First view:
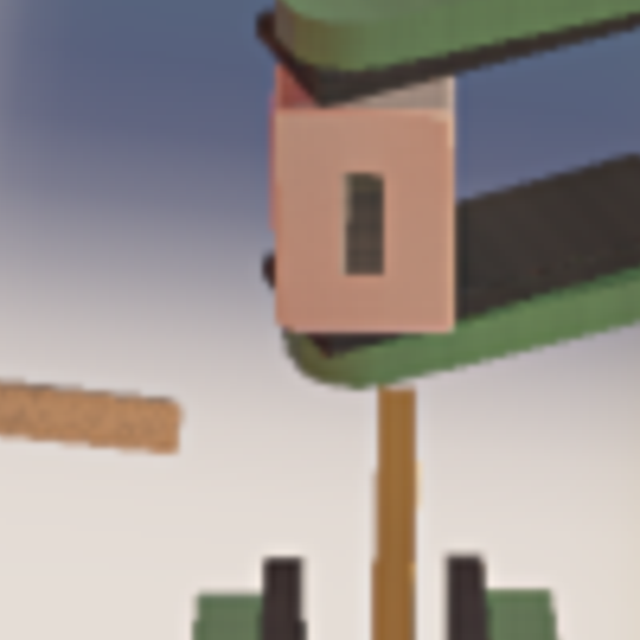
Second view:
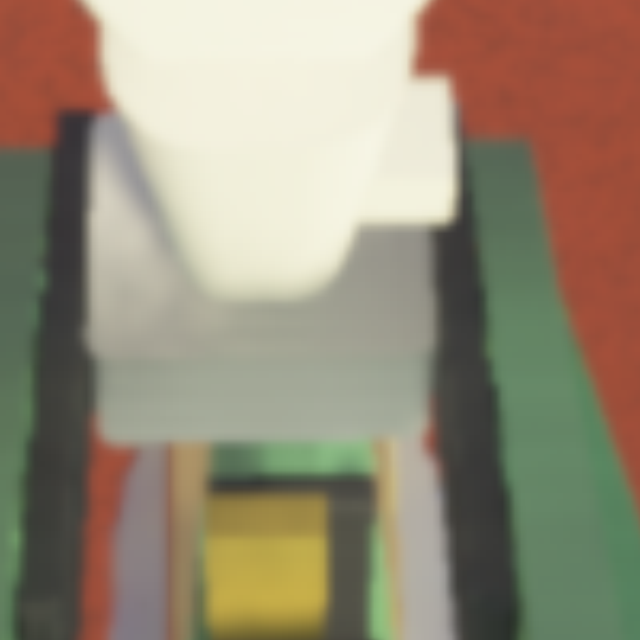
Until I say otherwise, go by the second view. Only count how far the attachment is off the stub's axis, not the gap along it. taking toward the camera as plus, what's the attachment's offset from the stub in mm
-2.4 mm
